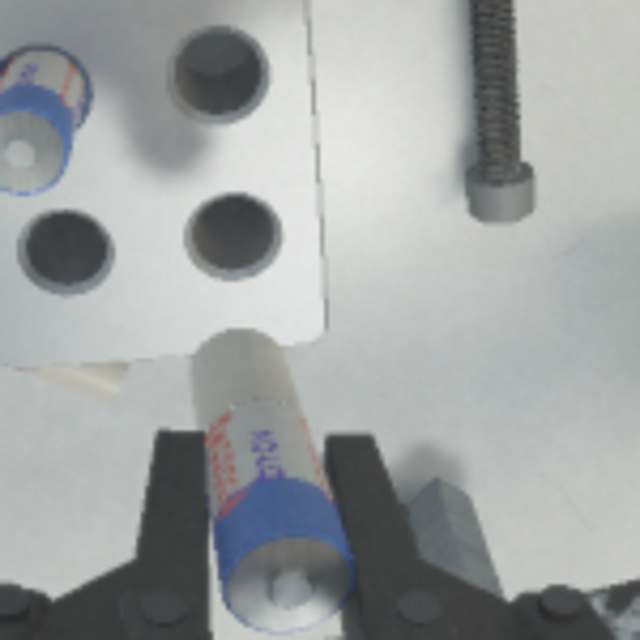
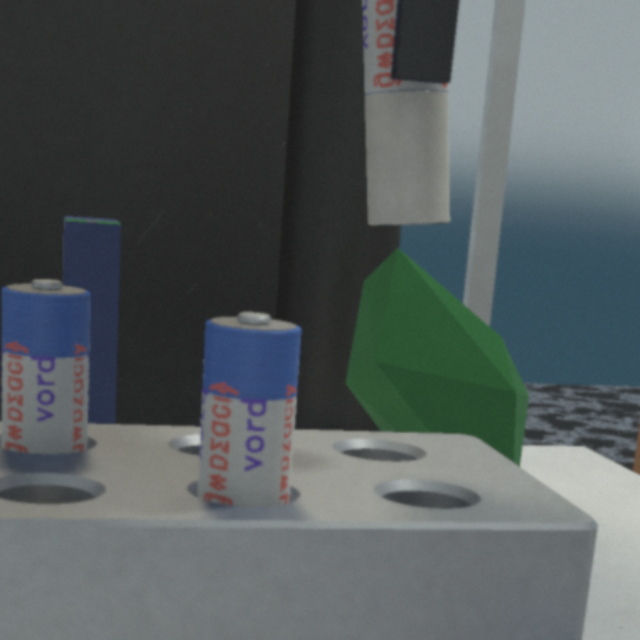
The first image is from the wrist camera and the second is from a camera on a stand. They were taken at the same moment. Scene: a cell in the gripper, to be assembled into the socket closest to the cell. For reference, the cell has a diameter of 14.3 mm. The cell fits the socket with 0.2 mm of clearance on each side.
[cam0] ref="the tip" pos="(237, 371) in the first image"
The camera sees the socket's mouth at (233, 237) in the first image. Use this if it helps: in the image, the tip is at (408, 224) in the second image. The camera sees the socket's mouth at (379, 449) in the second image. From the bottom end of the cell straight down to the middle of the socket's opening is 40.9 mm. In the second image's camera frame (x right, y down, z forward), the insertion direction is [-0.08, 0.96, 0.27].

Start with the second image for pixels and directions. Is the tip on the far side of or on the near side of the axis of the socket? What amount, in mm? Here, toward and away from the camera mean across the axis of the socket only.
near side, 1 mm

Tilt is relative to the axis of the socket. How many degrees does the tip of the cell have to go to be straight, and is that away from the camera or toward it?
2°, away from the camera

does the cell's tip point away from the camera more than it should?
no

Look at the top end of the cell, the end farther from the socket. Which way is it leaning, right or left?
Left
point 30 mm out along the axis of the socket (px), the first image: (243, 324)
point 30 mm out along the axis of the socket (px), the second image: (394, 286)
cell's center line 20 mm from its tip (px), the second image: (406, 104)
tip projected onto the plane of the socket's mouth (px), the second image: (388, 451)
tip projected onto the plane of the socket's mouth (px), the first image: (225, 244)

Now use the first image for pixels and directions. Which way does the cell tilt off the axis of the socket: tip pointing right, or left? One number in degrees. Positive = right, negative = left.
-4

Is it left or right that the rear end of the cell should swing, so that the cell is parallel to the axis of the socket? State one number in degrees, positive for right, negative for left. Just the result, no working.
-4
